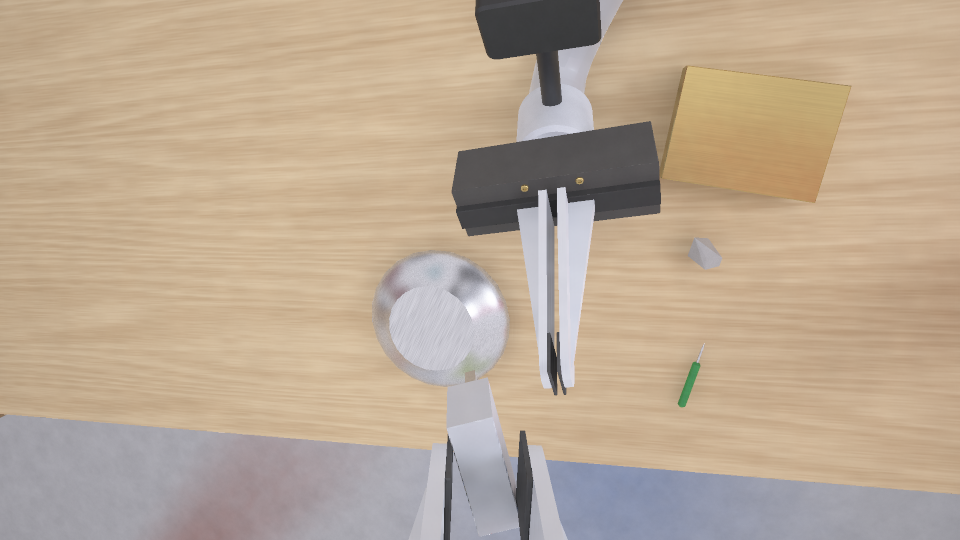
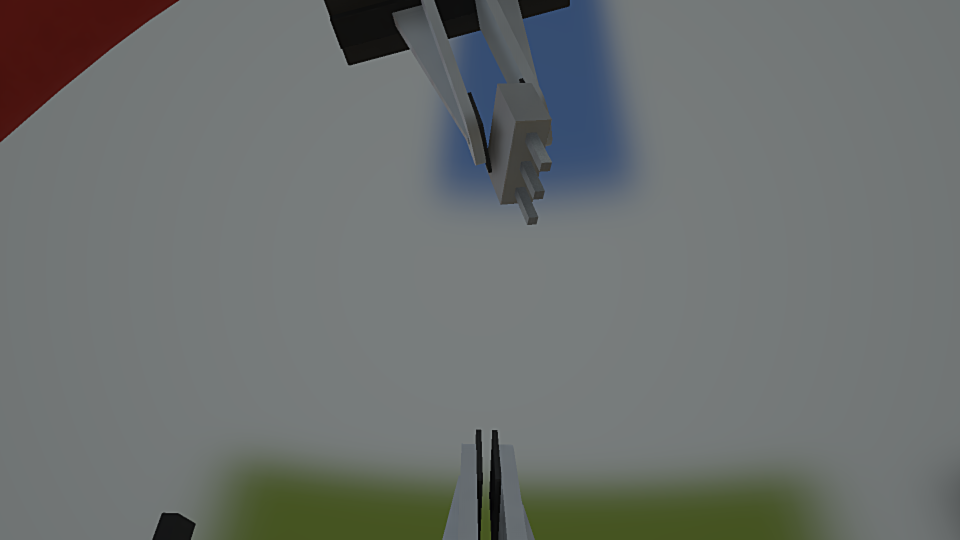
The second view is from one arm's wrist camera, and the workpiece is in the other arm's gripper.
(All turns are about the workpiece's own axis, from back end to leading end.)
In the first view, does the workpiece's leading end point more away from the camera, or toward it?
away
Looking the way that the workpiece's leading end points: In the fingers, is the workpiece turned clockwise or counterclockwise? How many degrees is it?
counterclockwise, 15.9 degrees
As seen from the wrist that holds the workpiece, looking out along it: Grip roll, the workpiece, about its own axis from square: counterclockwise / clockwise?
counterclockwise
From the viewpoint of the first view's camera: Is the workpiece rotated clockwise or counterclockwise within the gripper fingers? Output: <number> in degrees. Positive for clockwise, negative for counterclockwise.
-15.9
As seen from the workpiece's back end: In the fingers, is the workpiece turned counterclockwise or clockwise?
counterclockwise
